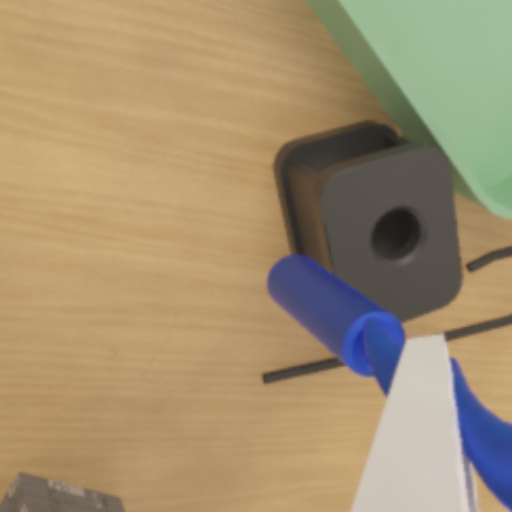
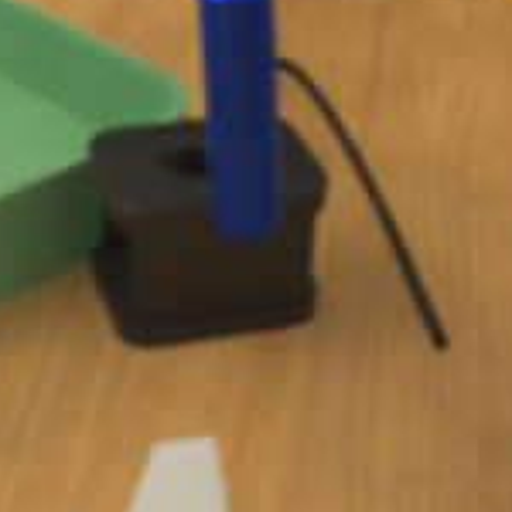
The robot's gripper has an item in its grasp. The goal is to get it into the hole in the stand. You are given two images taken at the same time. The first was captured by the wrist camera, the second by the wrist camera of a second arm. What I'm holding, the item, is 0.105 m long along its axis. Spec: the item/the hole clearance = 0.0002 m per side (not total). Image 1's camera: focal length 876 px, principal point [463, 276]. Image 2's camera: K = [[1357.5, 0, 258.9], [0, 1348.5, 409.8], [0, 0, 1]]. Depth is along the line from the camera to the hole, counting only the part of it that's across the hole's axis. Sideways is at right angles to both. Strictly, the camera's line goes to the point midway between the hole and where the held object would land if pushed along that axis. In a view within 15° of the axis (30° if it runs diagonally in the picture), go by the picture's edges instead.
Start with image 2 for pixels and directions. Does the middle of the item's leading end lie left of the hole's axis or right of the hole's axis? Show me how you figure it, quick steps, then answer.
Leading end at [248, 224], hole at [197, 157]
Gap along the axis ≈ 1.6 mm
Pushed straight in, it lands at [248, 232]
Its miss has a component of 53.5 px right
Scale that way ≈ 5.29 px/mm
Offset = 53.5 / 5.29 = 10.1 mm
=> Right
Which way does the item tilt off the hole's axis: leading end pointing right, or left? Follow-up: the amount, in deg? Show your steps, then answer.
Leading end at [248, 224]
30 mm back along its center line: [240, 75]
If it were straight, that would be at [257, 72]
The difference has a component of 17.0 px left
At about 6.0 px/mm, that's 17.0 / 6.0 = 2.8 mm
Its rear end leans asin(2.8 / 30) = 5° that way, so its leading end points right
=> 5 degrees right
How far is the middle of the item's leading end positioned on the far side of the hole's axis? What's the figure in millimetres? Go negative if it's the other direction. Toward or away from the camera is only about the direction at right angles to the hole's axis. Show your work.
Image 2: leading end at [248, 224], hole at [197, 157]
Image 1: leading end at [291, 279], hole at [399, 236]
Let g be the gap along the axis, d the offset away from image 2's camera, and s the offset to the right in image 2
s ≈ 10.1 mm
In image 2 it looks -11.6 mm out along the axis: 0.87 g + 0.49 d - 0.01 s = -11.6
In image 1 it looks 21.7 mm across the axis (down is positive): -0.48 d + 0.87 s = 21.7
Solving: g = 1.9 mm, d = -26.9 mm
=> -26.9
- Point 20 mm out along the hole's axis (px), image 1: [439, 264]
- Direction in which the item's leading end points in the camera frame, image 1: [-0.49, -0.25, 0.84]
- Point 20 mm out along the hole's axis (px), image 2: [200, 63]
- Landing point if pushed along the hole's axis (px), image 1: [289, 277]
